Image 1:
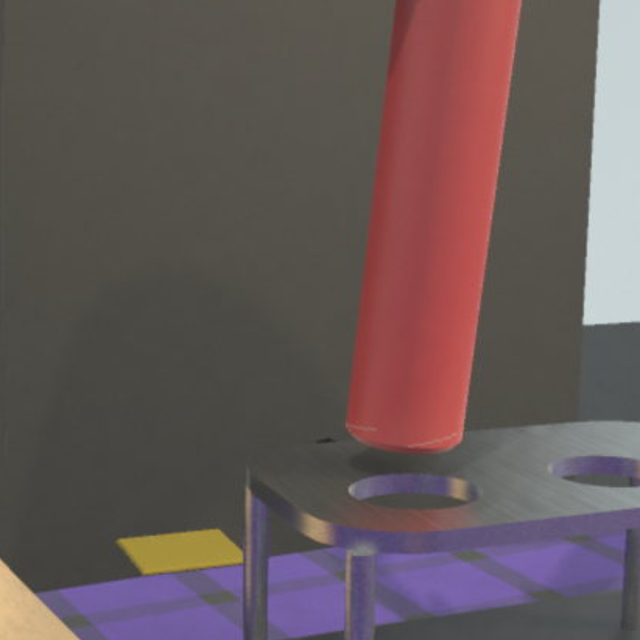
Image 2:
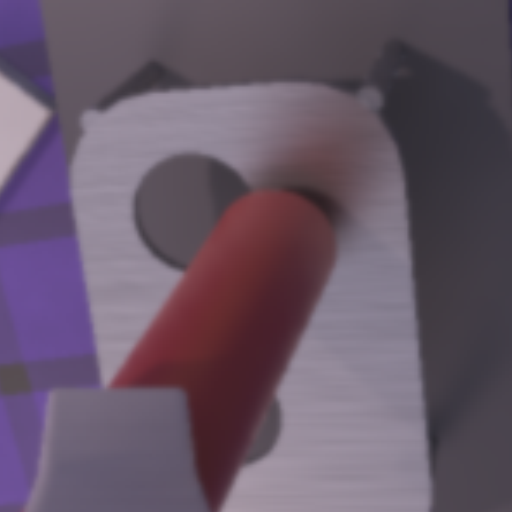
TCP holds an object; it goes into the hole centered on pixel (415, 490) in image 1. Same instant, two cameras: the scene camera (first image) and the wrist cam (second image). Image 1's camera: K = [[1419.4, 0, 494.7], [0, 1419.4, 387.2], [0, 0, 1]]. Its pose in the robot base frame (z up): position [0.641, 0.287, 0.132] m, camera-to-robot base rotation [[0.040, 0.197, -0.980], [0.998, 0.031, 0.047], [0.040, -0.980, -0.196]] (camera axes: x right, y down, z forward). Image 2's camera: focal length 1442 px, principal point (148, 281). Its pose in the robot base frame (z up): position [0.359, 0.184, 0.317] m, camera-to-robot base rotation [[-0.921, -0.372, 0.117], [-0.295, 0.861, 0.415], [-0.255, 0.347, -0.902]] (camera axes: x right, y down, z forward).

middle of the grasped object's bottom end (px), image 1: (402, 439)
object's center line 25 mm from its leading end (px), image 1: (418, 313)
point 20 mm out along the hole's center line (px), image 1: (418, 384)
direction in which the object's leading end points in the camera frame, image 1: [-0.14, 0.97, 0.21]
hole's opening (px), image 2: (194, 214)
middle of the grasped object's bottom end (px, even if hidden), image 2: (278, 243)
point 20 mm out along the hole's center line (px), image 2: (169, 248)
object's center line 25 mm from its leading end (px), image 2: (245, 301)
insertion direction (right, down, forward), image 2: [0.26, -0.35, 0.90]
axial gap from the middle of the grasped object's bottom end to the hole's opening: 5.5 mm
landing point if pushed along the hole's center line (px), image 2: (283, 234)
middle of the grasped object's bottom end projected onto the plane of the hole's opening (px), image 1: (402, 466)
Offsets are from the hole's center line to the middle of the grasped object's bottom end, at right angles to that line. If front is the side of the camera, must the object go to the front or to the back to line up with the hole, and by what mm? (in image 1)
To the front, 17.1 mm.
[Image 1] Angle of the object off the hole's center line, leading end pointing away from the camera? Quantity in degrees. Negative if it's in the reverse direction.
1
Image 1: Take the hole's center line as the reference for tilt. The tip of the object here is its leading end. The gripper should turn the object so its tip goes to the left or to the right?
So the tip goes to the right.
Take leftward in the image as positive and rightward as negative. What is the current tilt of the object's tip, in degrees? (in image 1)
5°
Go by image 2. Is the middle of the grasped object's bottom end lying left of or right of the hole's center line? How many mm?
17.2 mm right
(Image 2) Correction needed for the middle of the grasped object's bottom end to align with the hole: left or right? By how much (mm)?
17.2 mm left
